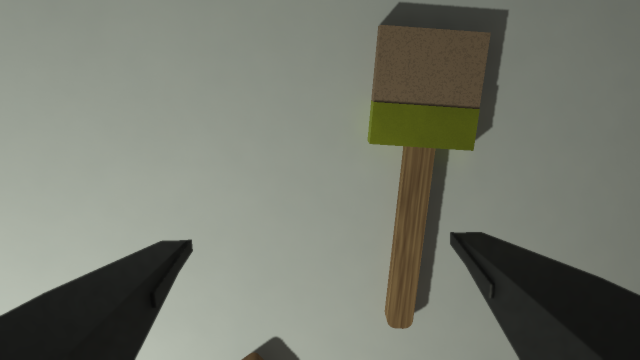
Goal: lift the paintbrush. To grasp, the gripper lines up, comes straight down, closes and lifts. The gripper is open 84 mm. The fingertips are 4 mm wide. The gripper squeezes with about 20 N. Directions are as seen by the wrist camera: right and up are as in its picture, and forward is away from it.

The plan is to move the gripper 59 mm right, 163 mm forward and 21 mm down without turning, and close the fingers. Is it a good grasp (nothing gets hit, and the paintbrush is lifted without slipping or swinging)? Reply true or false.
true

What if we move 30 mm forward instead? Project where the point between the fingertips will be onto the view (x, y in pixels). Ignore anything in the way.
(321, 231)

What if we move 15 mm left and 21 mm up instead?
(275, 176)

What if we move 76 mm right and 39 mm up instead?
(552, 121)

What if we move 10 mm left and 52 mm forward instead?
(298, 225)

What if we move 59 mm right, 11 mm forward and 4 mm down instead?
(490, 249)

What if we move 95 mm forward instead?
(320, 217)

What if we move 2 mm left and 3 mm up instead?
(314, 233)
